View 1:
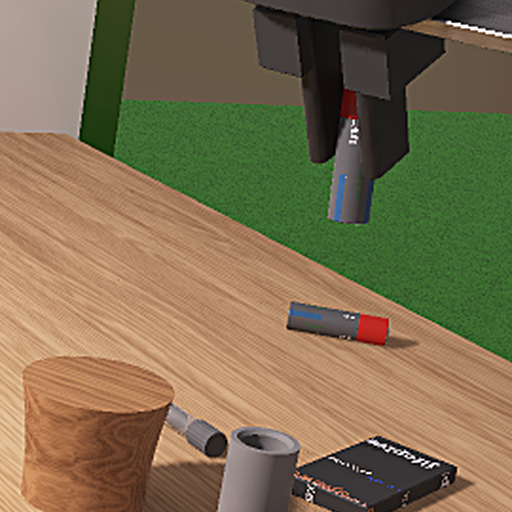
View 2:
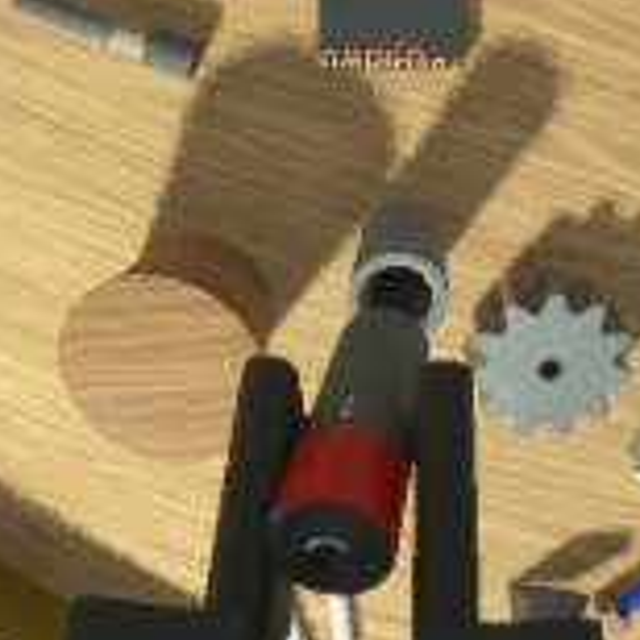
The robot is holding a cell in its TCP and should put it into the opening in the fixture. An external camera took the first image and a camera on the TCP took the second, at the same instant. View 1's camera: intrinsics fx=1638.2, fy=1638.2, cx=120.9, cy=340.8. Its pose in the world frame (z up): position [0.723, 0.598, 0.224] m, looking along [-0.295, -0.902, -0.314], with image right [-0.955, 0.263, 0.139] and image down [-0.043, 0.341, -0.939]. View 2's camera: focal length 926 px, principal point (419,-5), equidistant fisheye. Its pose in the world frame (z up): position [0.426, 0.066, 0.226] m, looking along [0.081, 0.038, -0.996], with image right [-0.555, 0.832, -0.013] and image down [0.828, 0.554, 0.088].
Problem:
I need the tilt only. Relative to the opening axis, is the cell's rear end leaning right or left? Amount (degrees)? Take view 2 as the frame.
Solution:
Left, 4°
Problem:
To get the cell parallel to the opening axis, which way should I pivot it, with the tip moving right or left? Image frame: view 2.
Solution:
Left
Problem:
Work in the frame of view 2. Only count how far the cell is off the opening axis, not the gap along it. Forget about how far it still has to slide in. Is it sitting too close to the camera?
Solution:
Yes
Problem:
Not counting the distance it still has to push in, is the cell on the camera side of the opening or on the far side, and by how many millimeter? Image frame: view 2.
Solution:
On the camera side, 26 mm.
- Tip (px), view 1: (348,220)
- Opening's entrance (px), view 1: (265,440)
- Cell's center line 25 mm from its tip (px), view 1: (357,147)
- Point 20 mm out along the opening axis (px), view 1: (275,386)
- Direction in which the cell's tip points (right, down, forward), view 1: [-0.09, 0.96, 0.28]
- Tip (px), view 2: (383,348)
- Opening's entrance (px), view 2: (397,299)
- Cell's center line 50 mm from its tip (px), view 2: (329,551)
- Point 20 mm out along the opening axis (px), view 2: (394,335)
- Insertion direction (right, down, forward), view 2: [0.01, -0.09, 1.00]
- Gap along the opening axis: 77 mm
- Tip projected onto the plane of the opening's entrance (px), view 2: (400,199)
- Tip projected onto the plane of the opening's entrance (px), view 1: (308,426)
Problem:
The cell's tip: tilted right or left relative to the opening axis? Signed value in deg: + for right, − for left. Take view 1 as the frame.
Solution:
+3
